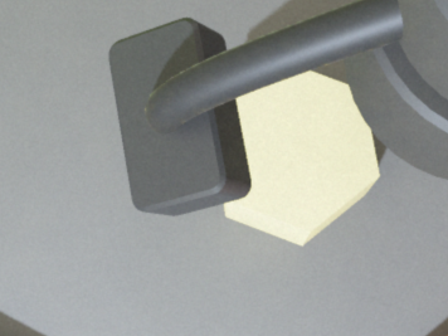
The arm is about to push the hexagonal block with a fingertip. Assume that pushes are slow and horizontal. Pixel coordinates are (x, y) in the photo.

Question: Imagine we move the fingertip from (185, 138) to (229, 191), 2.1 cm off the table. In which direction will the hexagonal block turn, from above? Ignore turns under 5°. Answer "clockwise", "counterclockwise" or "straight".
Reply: counterclockwise
